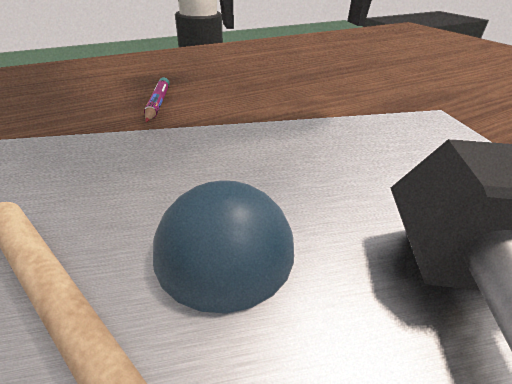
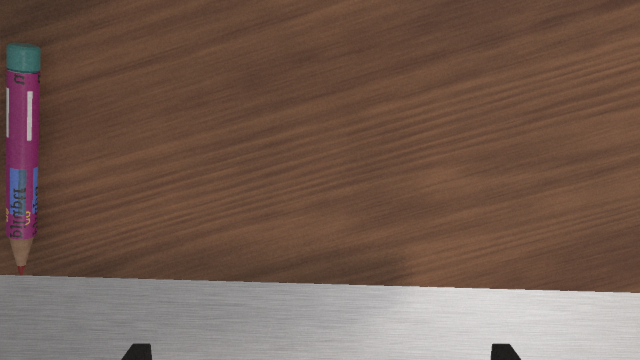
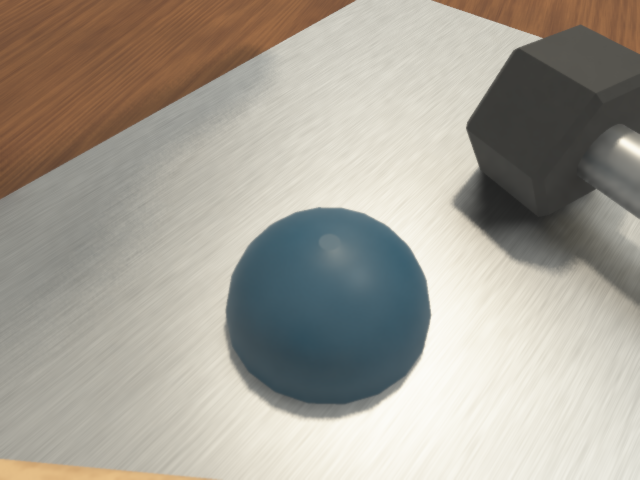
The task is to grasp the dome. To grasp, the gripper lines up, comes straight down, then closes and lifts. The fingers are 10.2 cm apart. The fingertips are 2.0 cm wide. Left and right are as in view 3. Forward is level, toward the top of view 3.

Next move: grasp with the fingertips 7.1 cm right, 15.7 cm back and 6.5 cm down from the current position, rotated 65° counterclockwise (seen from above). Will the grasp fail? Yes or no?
No
